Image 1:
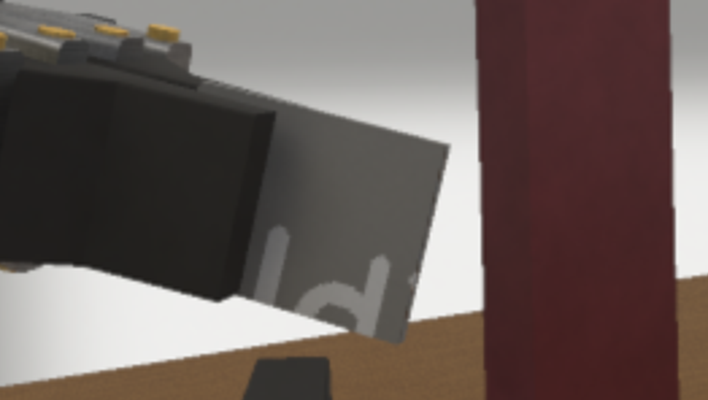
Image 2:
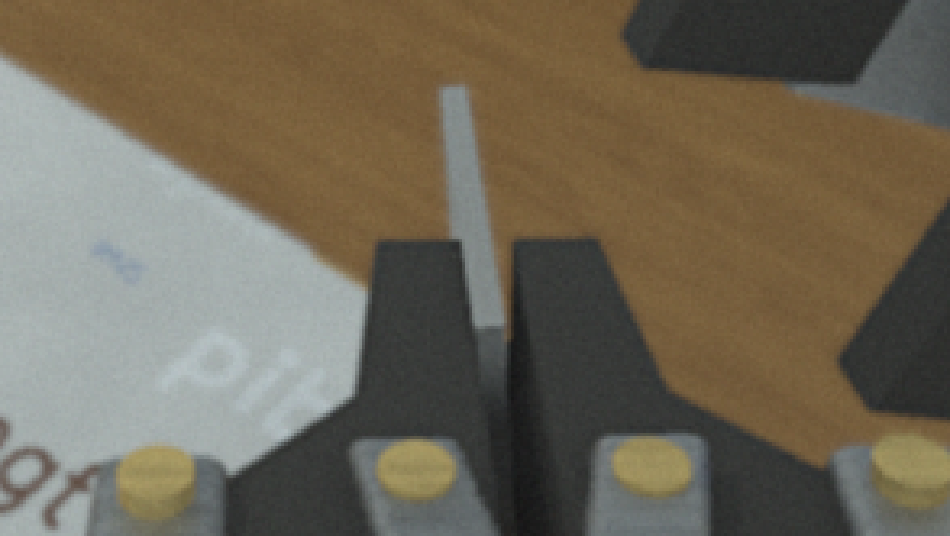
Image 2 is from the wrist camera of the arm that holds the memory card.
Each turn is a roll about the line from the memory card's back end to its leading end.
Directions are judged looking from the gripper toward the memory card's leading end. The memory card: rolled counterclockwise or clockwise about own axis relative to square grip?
Counterclockwise
